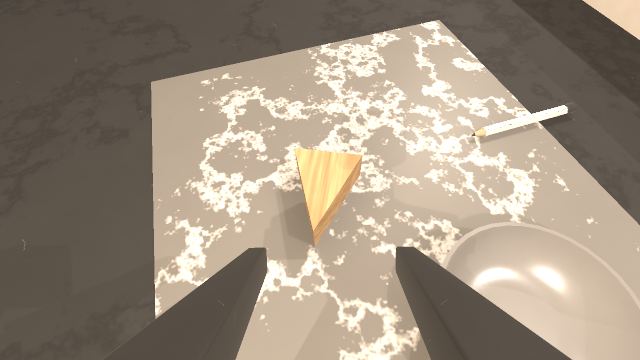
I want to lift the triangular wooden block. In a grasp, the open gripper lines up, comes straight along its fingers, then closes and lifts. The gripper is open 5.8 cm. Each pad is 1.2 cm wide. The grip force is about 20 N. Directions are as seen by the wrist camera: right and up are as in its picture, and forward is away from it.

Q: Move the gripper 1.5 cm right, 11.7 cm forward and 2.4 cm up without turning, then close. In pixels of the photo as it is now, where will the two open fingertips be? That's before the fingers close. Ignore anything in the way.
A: (309, 194) and (380, 193)

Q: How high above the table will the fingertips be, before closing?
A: 3.1 cm

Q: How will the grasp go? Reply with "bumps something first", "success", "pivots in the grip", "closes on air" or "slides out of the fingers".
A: bumps something first

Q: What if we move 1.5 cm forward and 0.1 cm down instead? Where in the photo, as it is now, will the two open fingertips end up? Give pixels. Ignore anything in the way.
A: (271, 254) and (388, 253)

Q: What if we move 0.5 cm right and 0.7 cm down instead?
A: (277, 275) and (406, 274)

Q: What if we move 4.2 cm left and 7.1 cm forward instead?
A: (222, 233) and (307, 232)

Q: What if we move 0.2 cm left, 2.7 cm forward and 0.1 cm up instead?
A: (272, 245) and (380, 244)
